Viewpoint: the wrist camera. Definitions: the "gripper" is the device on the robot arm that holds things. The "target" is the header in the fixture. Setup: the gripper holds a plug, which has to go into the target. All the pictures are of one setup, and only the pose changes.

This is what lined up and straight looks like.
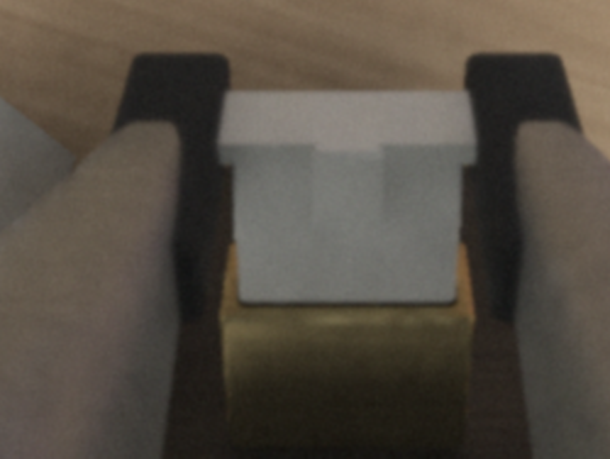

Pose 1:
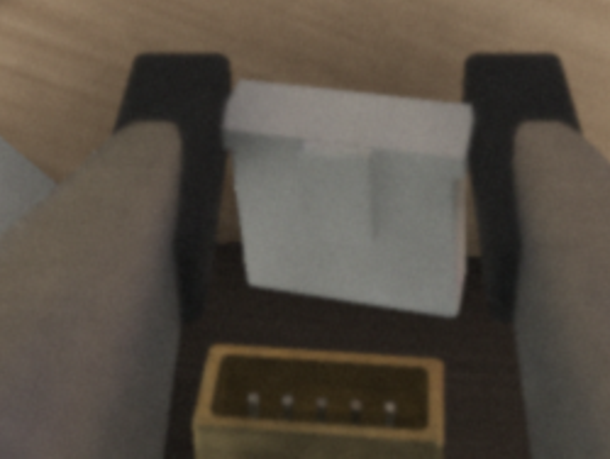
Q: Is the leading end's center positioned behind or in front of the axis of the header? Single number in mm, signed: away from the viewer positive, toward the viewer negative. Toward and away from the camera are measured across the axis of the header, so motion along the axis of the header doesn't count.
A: 3.9
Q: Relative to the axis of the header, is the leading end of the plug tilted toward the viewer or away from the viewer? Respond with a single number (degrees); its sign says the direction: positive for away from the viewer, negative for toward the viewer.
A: -0.2
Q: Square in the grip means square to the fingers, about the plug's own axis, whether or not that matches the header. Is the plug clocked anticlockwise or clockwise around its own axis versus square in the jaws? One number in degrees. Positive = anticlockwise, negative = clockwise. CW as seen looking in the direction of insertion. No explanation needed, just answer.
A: -13.4
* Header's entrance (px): (321, 390)
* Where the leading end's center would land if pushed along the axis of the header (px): (356, 351)

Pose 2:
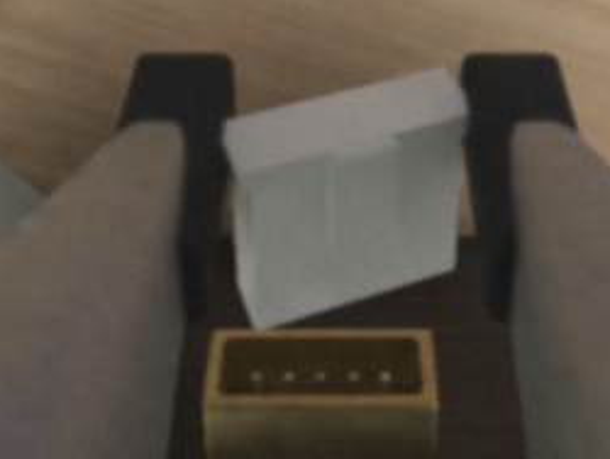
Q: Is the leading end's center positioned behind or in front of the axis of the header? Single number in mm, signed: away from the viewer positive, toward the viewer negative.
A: -1.1
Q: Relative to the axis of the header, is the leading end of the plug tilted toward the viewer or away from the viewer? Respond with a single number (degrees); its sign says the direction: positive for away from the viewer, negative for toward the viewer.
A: 0.0
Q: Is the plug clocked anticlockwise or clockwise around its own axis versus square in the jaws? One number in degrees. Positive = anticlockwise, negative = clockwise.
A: 20.9
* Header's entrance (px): (320, 365)
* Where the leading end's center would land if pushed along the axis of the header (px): (347, 376)

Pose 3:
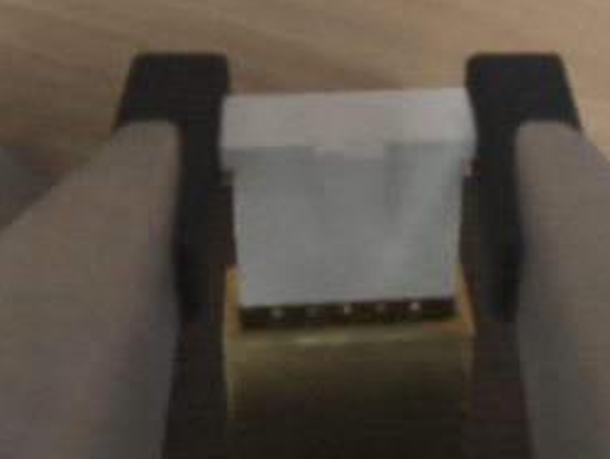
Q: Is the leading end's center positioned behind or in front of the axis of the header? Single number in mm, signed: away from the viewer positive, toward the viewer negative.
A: 0.1
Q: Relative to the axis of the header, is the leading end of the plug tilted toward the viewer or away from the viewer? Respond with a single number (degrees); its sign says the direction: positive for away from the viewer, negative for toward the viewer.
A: 0.0
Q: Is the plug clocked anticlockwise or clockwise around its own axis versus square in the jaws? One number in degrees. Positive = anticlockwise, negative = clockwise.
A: 3.9
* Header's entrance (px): (346, 296)
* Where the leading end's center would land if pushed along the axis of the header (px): (345, 295)

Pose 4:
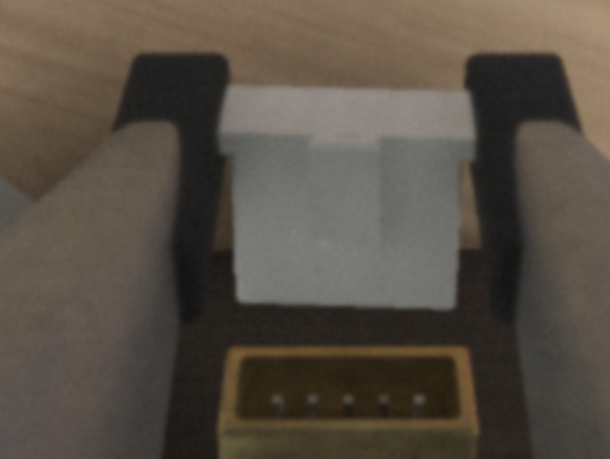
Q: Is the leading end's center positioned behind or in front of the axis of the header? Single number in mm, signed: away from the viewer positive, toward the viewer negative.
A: 4.4
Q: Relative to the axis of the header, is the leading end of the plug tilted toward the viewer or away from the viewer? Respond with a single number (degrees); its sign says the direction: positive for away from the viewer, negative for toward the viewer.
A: -2.5
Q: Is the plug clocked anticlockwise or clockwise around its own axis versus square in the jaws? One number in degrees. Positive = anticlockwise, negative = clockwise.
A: -2.3
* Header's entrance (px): (348, 386)
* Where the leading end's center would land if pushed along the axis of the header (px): (346, 342)

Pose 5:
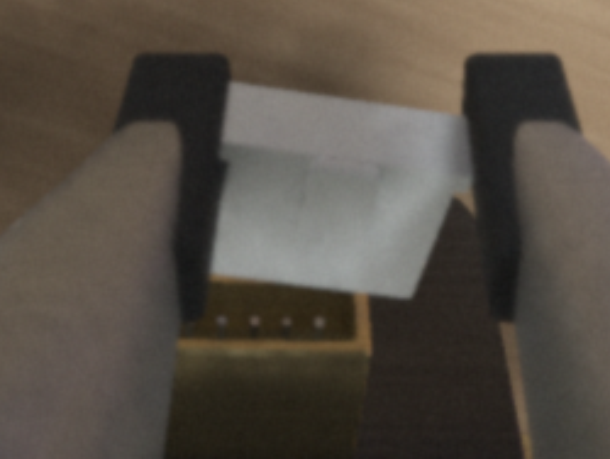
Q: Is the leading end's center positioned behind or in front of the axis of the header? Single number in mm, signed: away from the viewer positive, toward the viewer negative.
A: -0.4
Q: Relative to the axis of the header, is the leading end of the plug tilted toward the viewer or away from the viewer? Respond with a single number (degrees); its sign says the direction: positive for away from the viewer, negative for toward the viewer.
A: 4.4
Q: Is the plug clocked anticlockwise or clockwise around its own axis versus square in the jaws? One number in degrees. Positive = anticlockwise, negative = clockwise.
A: -0.8
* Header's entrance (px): (255, 310)
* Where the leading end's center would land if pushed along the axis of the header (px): (304, 317)

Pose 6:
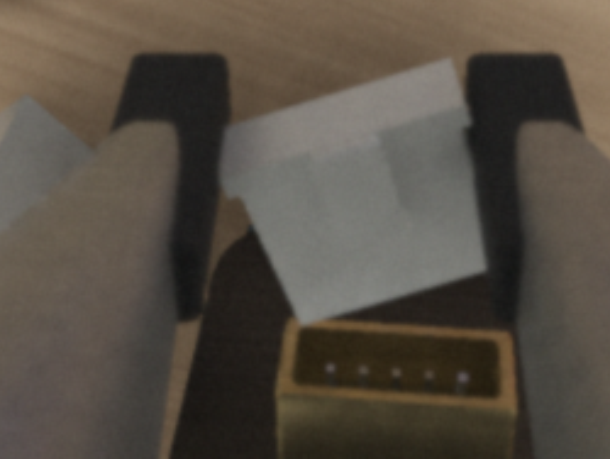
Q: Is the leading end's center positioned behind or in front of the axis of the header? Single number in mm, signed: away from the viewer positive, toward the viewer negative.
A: 0.1
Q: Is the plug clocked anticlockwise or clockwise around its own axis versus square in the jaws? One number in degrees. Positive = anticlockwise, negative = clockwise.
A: 5.4
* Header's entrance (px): (396, 361)
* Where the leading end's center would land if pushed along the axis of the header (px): (396, 360)

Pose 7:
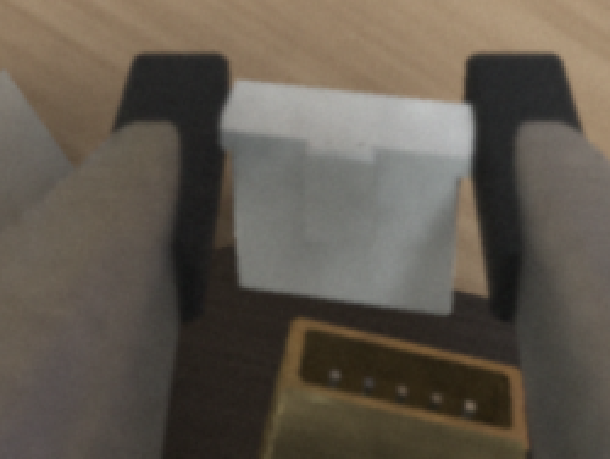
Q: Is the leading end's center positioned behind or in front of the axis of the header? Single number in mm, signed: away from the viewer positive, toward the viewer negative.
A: 1.2
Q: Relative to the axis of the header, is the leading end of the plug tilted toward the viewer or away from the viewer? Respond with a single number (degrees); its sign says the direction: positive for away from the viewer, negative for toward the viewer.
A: 9.2
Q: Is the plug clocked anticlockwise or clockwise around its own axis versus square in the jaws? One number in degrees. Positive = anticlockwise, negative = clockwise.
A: -9.4
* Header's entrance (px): (406, 377)
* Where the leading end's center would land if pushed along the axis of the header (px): (331, 338)
